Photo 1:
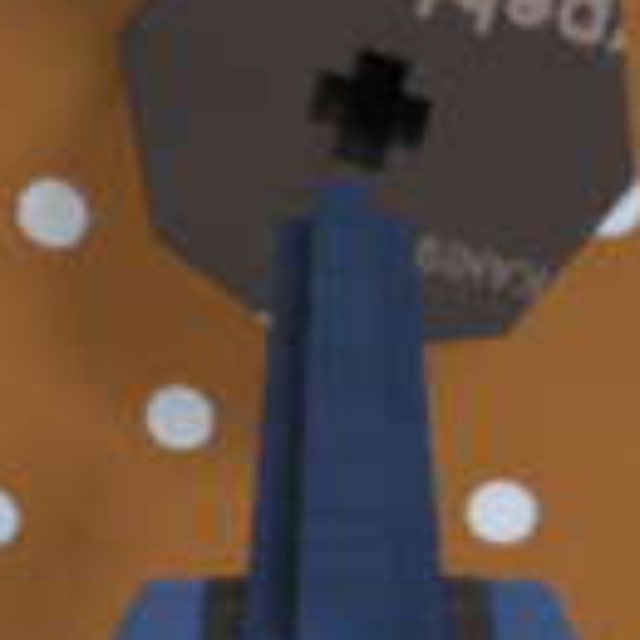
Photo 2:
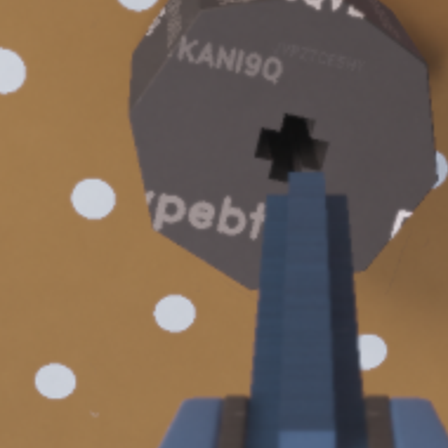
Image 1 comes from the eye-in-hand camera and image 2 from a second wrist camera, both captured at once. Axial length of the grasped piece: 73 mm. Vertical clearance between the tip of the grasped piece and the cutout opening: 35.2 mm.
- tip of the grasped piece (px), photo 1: [344, 246]
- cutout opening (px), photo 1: [370, 110]
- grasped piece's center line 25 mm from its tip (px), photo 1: [344, 358]
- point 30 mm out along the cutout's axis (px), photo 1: [338, 193]
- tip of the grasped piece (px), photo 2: [306, 210]
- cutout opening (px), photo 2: [291, 149]
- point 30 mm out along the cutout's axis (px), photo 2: [310, 217]
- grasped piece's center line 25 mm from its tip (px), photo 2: [306, 279]
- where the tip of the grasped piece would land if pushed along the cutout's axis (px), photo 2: [285, 131]
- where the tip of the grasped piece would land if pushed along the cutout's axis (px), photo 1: [380, 142]
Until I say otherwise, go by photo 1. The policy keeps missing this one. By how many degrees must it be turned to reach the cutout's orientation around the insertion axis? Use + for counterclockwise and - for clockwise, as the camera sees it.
-14°
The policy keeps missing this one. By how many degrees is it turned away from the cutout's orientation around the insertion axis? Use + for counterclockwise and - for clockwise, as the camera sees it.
14°
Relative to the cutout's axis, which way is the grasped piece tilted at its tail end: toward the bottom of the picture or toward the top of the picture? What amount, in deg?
2° down
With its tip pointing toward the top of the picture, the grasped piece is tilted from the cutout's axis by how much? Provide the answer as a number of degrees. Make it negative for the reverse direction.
+2
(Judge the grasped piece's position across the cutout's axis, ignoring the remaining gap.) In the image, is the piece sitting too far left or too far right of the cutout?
Right
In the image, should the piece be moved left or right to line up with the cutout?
Left
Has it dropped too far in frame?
Yes
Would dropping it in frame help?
No
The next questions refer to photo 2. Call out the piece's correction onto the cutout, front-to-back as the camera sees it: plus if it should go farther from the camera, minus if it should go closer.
+3.3 mm
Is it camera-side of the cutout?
Yes.
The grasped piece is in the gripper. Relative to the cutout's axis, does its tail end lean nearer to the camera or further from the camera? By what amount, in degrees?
3° nearer
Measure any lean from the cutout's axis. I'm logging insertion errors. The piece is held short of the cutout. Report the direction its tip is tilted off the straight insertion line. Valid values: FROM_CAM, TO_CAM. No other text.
FROM_CAM
